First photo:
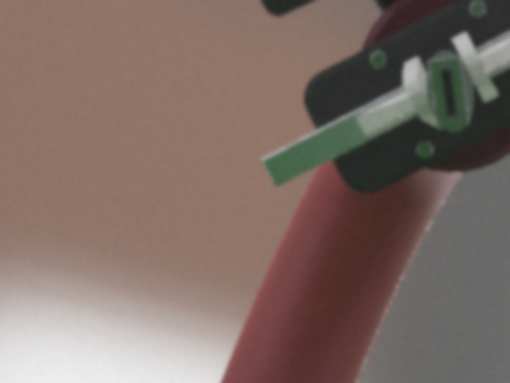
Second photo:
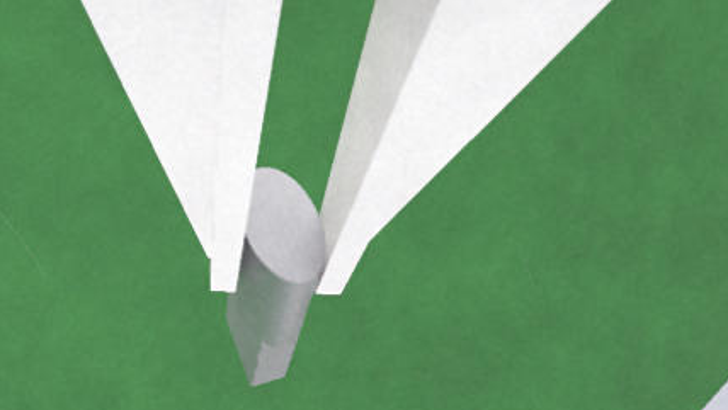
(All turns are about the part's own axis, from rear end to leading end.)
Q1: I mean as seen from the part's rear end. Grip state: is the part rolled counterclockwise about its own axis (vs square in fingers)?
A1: Yes
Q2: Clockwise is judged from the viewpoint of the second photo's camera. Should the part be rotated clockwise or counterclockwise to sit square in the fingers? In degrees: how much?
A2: Clockwise, 19 degrees
